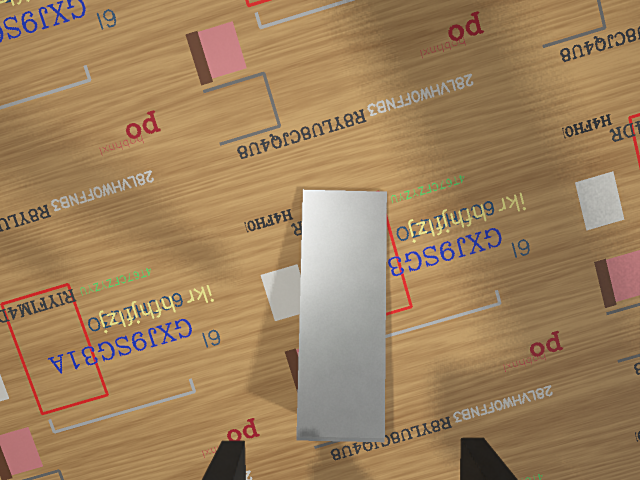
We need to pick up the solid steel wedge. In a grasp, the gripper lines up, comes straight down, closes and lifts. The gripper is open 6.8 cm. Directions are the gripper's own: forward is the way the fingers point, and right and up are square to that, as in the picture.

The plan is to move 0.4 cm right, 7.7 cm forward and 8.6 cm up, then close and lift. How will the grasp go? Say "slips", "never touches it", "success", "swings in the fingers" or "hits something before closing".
never touches it
